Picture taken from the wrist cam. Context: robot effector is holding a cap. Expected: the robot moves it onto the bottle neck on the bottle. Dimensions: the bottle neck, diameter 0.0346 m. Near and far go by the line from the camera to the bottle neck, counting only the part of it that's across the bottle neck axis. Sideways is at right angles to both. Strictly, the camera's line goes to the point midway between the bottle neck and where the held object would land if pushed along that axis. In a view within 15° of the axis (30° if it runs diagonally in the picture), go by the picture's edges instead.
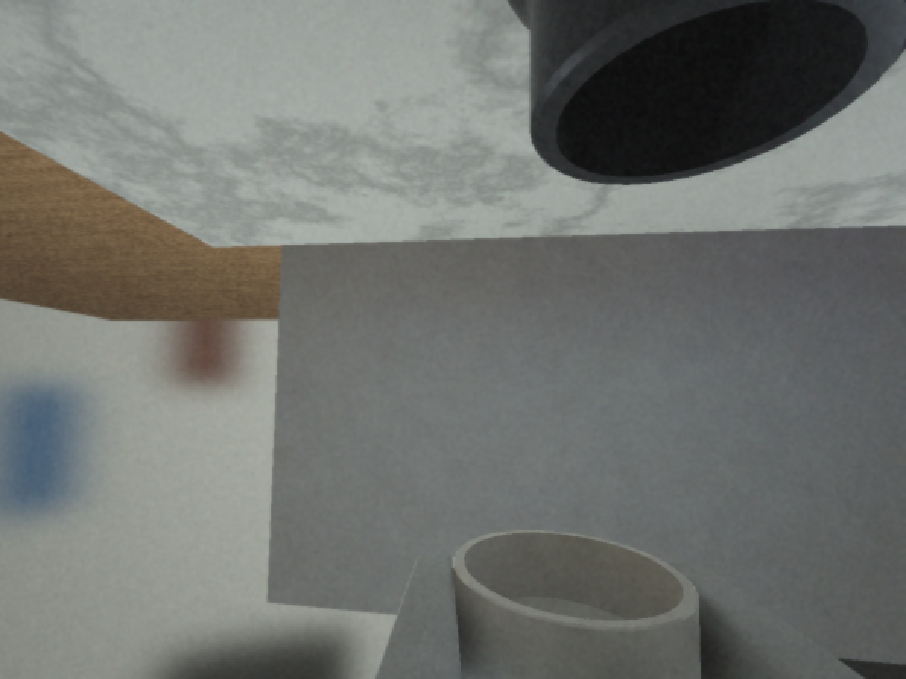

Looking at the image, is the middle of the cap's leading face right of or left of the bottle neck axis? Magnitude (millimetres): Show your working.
Leading end at (565, 566), bottle neck at (686, 114)
Gap along the axis ≈ 62.7 mm
Pushed straight on, it lands at (564, 222)
Its miss has a component of 117.1 px left
Scale that way ≈ 7.39 px/mm
Offset = 117.1 / 7.39 = 15.8 mm
=> Left, 15.8 mm
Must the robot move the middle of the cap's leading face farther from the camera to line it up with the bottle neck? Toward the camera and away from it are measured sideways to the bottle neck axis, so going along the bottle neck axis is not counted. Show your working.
Leading end at (565, 566), bottle neck at (686, 114)
Gap along the axis ≈ 62.7 mm
Pushed straight on, it lands at (564, 222)
Its miss has a component of 82.5 px farther from the camera
Scale that way ≈ 3.04 px/mm
Offset = 82.5 / 3.04 = 27.1 mm
=> No
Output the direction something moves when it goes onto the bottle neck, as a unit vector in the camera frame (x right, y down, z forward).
[0.02, -1.00, 0.06]
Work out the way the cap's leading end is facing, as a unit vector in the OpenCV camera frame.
[0.02, -1.00, 0.06]
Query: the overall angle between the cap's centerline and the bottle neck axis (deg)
0°
